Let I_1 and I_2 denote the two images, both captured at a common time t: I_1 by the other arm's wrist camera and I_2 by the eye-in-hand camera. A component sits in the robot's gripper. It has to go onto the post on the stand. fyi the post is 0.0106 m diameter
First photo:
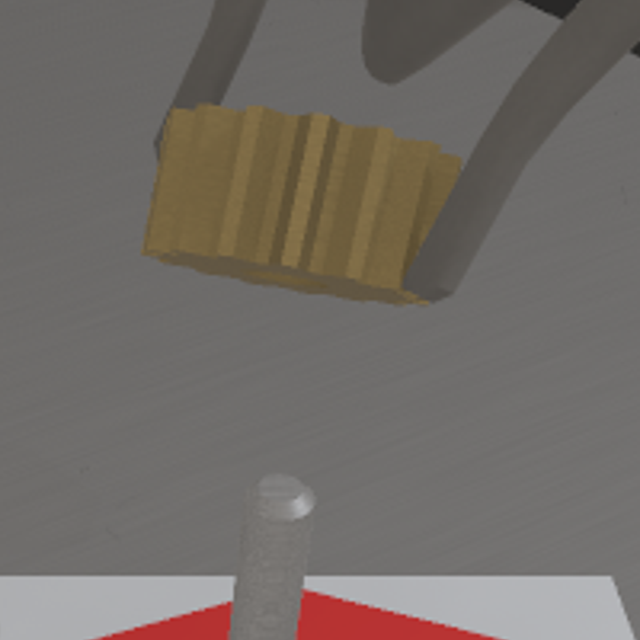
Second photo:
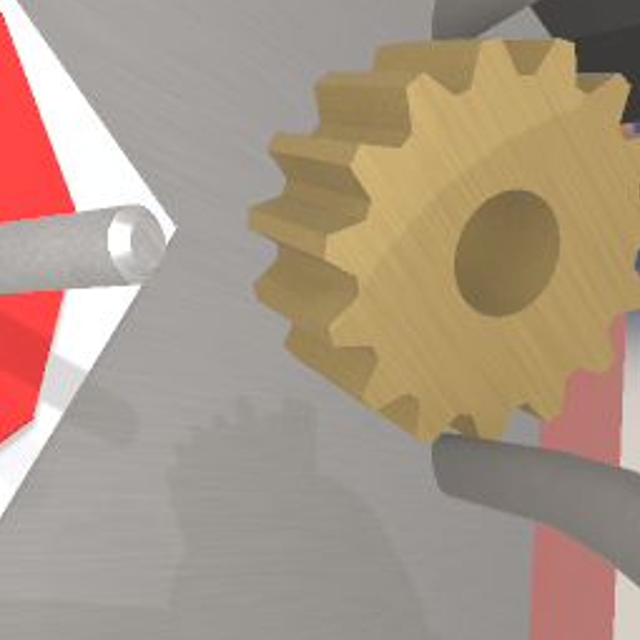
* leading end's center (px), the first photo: (283, 278)
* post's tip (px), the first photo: (280, 487)
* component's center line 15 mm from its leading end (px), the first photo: (309, 157)
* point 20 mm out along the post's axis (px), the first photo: (295, 368)
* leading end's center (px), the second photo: (407, 225)
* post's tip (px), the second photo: (148, 243)
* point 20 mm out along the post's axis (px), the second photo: (274, 230)
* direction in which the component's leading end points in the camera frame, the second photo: [-0.37, -0.29, 0.88]
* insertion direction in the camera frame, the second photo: [-0.80, 0.00, 0.61]
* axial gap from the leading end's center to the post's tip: 34.9 mm
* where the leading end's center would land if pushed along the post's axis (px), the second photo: (169, 248)
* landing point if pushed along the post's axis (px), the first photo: (259, 497)

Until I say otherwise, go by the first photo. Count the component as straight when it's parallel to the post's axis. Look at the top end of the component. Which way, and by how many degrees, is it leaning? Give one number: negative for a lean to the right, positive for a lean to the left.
-5.7°

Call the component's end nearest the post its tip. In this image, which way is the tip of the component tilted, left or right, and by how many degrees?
Left, 5.7 degrees

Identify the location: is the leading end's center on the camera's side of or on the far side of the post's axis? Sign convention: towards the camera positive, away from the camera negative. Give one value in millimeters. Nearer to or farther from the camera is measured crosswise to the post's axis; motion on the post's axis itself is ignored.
2.9

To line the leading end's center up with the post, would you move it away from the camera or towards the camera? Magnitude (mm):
away, 2.9 mm

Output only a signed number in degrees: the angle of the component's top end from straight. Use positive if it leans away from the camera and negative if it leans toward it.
33.3

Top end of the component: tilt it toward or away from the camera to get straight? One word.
toward

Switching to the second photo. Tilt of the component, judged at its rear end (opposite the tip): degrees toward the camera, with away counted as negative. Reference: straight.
31.9°

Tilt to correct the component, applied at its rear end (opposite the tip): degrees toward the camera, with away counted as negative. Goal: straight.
-31.9°
